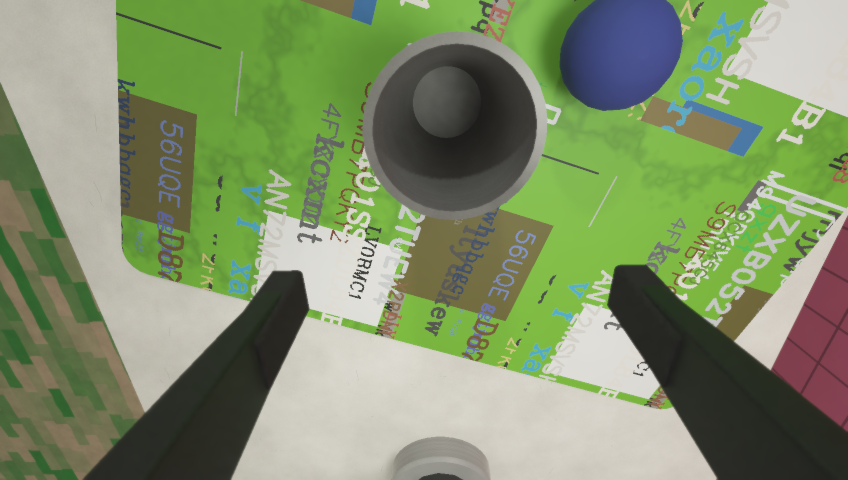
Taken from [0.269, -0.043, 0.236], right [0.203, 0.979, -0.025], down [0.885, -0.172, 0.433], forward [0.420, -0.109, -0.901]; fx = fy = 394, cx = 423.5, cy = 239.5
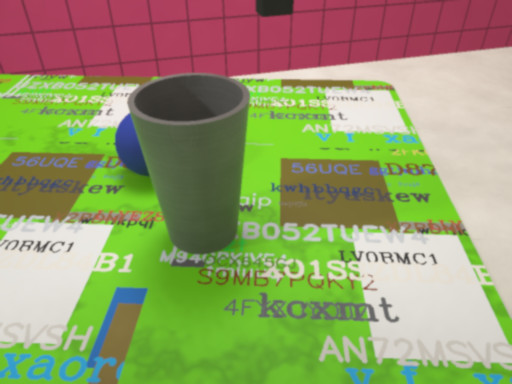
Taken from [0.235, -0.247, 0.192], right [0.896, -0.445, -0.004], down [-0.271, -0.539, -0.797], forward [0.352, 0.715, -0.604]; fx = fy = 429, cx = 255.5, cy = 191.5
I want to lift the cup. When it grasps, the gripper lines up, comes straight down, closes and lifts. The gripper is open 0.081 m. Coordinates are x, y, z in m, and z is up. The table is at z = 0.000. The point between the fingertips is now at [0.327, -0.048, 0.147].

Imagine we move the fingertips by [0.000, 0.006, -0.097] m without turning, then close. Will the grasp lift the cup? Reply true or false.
false

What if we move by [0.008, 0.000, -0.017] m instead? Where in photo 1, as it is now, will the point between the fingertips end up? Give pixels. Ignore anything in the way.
[457, 280]

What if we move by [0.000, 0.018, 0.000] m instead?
[525, 277]

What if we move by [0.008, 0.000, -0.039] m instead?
[454, 247]

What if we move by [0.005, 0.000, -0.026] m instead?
[455, 259]
